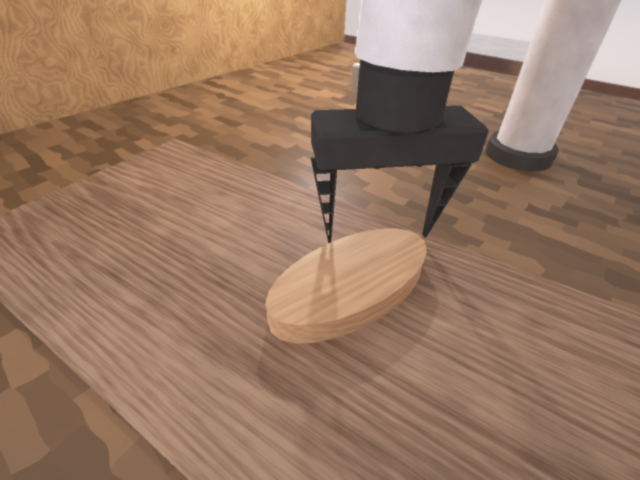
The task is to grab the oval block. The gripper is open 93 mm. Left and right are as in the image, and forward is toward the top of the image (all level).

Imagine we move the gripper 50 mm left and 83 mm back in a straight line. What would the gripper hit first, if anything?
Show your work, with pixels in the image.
Path of the gripper's tip: [377, 239] to [327, 306]
Height above the table: 9 mm to 9 mm
After 19 mm, a finger hits the oval block at [421, 238].
Answer: The oval block
